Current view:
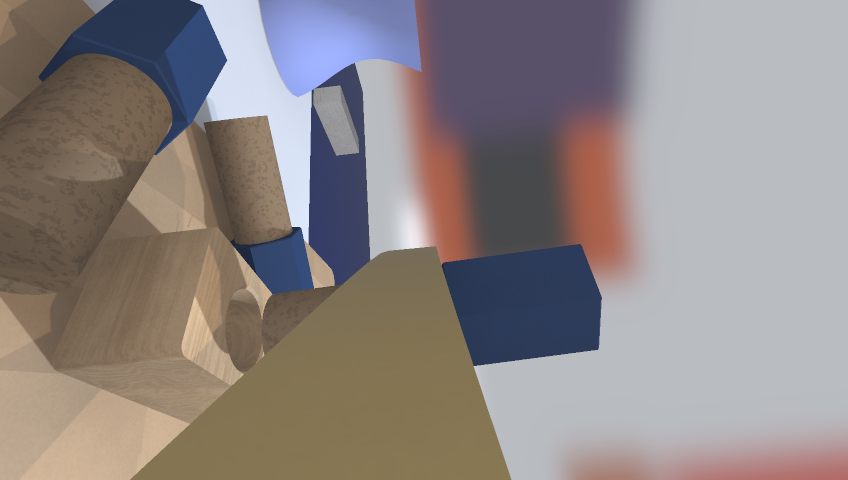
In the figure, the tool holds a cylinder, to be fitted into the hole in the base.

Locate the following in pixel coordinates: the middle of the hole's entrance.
(247, 329)

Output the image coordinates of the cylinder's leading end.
(279, 335)

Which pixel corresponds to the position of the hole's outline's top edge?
(246, 288)

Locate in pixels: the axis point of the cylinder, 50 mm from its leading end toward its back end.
(432, 314)

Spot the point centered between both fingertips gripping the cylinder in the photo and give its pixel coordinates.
(419, 307)

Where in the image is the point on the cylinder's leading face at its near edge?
(261, 337)

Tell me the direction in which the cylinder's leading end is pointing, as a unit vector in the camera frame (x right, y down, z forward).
[-0.99, 0.14, 0.02]

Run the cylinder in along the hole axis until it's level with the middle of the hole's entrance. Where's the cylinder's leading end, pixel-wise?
(243, 338)

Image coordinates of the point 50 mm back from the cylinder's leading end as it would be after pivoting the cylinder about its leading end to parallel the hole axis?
(432, 318)

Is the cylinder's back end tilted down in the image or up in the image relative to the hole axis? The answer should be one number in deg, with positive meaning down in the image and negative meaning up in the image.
-1

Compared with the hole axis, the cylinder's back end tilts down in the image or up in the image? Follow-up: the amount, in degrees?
Up, 1°

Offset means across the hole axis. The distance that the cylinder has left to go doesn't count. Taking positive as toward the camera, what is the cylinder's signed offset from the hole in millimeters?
+3.1 mm

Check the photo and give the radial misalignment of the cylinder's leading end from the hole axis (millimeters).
4.4 mm
